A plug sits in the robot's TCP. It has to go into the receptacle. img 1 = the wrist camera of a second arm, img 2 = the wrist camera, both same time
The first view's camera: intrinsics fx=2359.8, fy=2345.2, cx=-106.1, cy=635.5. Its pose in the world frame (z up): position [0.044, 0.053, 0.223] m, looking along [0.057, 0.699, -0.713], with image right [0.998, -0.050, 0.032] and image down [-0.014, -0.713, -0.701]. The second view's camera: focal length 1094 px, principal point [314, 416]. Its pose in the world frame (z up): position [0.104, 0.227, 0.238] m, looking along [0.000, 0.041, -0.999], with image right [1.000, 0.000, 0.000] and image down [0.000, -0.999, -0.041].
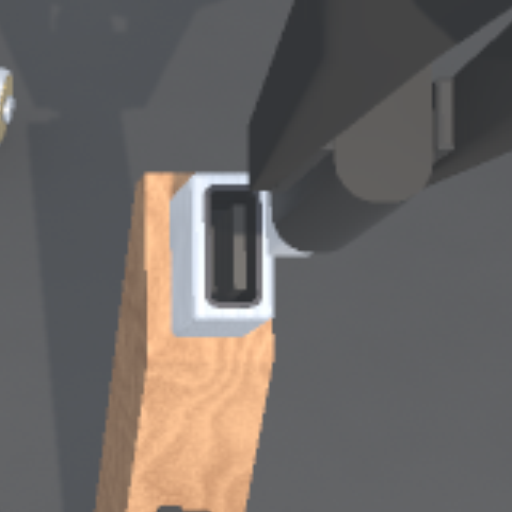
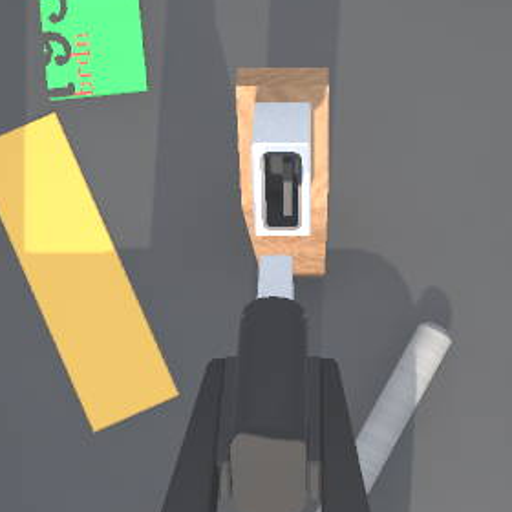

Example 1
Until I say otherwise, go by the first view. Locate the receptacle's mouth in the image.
[233, 246]
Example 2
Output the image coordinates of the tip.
[287, 198]
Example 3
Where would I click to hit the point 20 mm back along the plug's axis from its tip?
[334, 156]
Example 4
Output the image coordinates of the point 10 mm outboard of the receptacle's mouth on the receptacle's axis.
[251, 230]
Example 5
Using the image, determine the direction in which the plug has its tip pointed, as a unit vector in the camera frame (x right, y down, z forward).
[-0.06, 0.01, 1.00]
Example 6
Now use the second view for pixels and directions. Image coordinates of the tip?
[277, 290]
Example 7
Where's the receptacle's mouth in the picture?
[281, 192]
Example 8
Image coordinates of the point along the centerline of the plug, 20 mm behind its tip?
[273, 380]
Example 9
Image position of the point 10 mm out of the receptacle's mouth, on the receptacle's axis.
[280, 225]
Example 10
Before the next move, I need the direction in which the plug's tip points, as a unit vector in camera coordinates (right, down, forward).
[0.00, -0.66, 0.75]
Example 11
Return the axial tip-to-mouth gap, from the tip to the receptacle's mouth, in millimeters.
27.4
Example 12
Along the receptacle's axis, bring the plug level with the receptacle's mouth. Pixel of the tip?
[281, 191]
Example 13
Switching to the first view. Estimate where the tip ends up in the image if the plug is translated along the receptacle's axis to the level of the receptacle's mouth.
[233, 244]
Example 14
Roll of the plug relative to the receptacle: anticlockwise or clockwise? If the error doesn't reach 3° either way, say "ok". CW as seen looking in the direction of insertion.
ok
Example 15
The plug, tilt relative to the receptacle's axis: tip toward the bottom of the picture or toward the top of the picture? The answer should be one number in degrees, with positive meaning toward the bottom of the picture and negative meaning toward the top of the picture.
0
